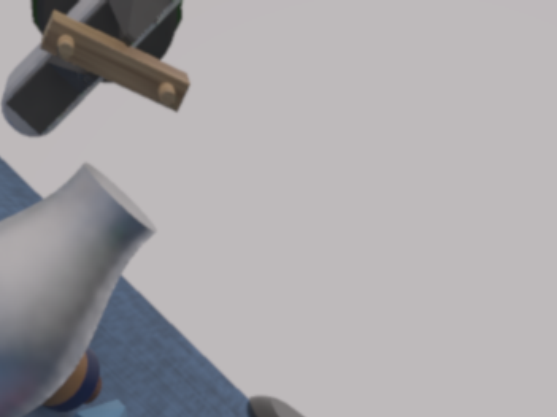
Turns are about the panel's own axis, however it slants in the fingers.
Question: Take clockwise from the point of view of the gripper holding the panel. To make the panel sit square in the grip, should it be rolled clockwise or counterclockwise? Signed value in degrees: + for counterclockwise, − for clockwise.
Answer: 19

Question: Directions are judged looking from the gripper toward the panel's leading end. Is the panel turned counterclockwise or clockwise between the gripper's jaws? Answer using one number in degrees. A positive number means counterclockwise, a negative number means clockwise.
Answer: -19

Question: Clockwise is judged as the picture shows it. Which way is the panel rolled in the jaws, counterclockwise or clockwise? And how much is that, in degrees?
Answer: 19 degrees counterclockwise
